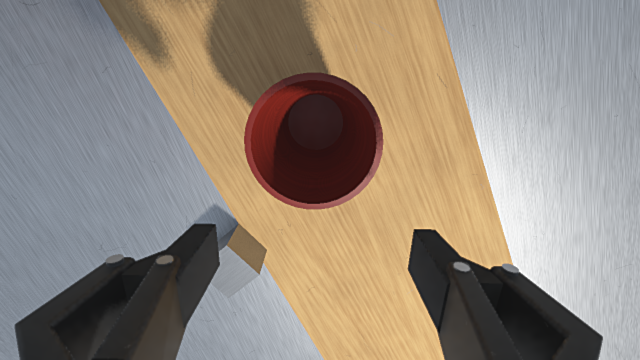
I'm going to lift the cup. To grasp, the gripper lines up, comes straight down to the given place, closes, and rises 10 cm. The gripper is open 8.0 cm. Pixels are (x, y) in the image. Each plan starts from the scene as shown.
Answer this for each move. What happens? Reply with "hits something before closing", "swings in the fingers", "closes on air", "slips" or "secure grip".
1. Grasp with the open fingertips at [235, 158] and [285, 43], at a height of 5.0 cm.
slips
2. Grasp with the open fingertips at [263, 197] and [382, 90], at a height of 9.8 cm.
closes on air
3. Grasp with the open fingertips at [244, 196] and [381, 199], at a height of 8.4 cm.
slips
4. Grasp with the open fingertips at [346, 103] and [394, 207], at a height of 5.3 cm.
hits something before closing
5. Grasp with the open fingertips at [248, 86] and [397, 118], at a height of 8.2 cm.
secure grip
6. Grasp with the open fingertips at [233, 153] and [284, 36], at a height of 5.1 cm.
slips
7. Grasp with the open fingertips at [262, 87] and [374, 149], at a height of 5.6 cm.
secure grip
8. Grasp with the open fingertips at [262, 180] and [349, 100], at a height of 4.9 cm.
hits something before closing
